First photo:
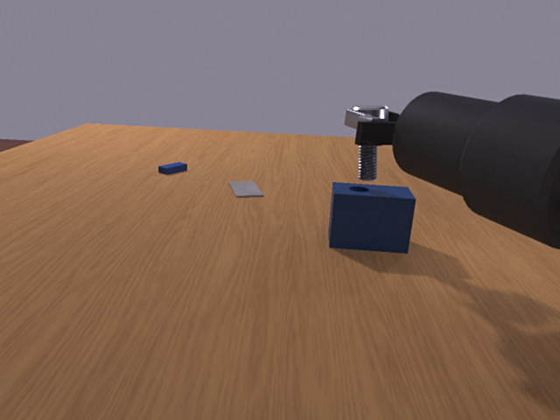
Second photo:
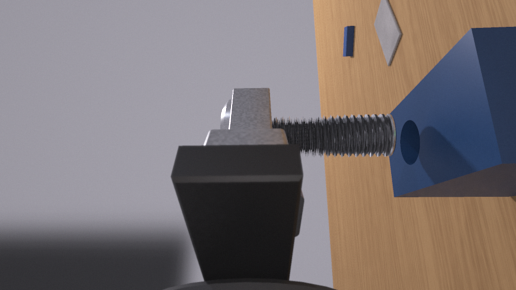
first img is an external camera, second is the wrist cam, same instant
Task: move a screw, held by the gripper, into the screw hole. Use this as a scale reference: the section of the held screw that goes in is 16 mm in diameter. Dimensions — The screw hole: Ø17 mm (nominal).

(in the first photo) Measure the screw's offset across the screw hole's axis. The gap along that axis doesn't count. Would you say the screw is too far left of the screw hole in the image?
No
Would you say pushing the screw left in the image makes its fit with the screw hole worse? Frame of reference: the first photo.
No
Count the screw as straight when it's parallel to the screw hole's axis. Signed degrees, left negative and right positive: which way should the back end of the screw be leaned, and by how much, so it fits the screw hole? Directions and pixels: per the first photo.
+4.9°
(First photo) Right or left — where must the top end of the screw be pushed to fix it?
It must be pushed to the right.
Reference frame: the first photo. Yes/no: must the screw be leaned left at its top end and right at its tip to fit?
no
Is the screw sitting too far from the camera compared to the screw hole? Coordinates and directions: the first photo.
Yes
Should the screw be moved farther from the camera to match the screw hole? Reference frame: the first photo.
No
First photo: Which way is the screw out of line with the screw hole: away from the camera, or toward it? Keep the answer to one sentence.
It is out of line away from the camera.
